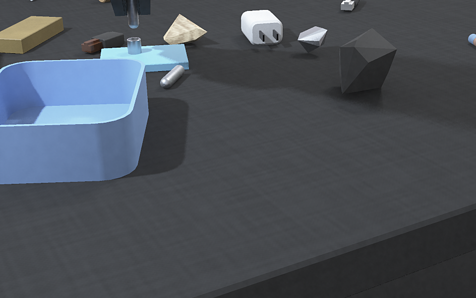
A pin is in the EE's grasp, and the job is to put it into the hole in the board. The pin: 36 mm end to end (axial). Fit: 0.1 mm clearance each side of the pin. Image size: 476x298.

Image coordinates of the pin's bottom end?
(134,28)

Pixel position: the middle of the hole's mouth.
(133,39)

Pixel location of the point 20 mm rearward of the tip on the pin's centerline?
(132,5)

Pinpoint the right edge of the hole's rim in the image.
(139,38)

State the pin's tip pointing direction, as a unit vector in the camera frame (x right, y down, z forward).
[0.02, 0.91, 0.41]

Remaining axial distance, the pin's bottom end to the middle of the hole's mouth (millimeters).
10.0 mm

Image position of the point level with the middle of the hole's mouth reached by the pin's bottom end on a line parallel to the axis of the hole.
(135,39)

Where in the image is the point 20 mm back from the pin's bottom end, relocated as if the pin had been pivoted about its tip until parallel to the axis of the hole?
(132,5)
